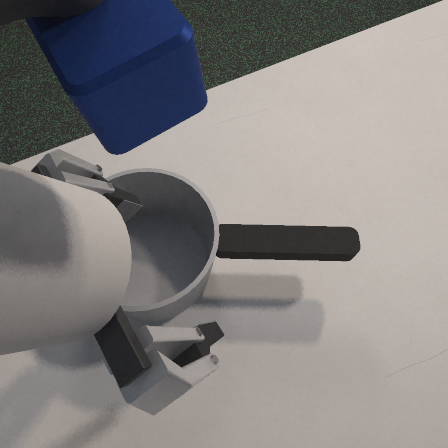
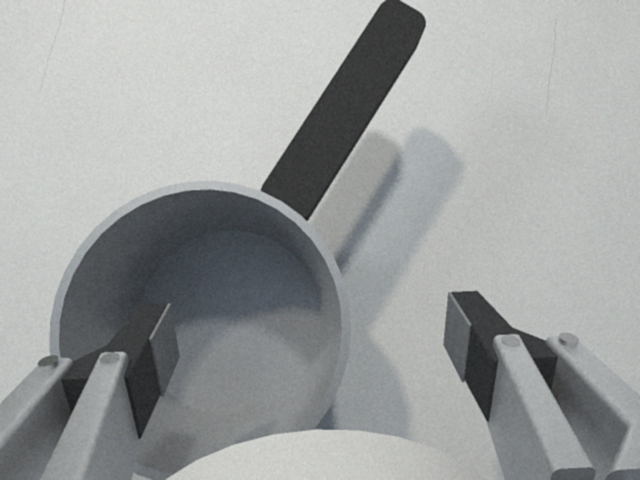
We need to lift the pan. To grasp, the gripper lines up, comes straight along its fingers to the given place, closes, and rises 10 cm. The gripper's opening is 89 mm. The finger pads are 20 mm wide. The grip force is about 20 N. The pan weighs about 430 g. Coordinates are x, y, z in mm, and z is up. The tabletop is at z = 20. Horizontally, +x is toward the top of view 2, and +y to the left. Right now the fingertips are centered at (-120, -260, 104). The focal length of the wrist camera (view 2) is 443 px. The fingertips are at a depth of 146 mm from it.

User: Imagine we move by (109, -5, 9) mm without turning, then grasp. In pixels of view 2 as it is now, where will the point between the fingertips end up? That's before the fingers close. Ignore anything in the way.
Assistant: (327, 2)

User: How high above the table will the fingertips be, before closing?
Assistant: 93 mm

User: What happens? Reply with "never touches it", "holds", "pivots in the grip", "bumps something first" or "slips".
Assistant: never touches it

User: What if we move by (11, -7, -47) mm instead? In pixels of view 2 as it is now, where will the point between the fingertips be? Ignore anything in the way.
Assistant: (328, 293)

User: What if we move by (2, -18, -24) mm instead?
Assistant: (357, 315)

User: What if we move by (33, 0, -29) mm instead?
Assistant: (311, 237)
